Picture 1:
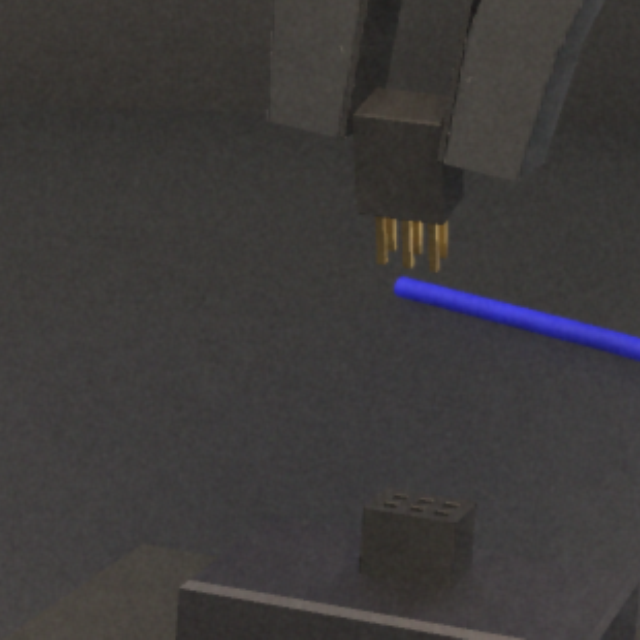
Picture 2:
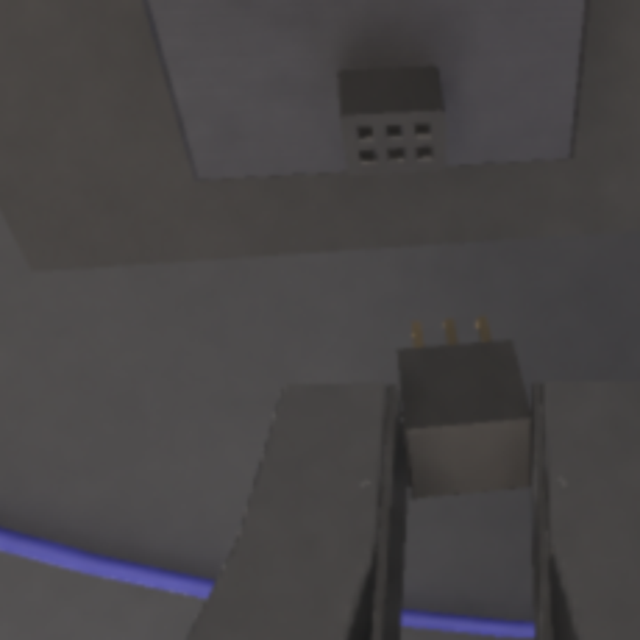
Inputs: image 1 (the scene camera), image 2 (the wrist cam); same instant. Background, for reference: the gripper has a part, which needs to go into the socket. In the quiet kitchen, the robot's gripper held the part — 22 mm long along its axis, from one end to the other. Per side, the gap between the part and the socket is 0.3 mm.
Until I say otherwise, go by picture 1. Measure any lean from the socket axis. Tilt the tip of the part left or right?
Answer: Left

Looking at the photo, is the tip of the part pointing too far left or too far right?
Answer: It's pointing too far right.

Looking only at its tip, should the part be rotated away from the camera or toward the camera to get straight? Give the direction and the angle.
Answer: Toward the camera, 18°

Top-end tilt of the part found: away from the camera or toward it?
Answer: The top end is tilted 18° toward the camera.

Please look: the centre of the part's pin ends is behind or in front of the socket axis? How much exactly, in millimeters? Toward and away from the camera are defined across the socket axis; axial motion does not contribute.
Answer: Behind, 1.2 mm

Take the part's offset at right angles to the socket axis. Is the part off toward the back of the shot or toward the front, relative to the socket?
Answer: Toward the back
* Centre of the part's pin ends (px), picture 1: (412, 259)
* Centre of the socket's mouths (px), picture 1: (420, 504)
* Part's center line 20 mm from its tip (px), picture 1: (407, 119)
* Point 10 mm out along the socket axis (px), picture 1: (426, 429)
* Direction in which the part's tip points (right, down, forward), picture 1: [-0.01, 0.91, 0.41]
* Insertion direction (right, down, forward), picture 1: [-0.08, 0.99, 0.10]
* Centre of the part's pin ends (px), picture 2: (450, 337)
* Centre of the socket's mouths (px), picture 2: (395, 143)
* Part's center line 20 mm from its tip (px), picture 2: (468, 448)
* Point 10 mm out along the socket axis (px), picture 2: (401, 199)
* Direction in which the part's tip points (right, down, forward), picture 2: [-0.15, -0.60, 0.78]
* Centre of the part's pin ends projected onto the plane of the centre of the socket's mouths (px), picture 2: (424, 142)
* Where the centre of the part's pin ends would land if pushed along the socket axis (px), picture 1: (394, 500)
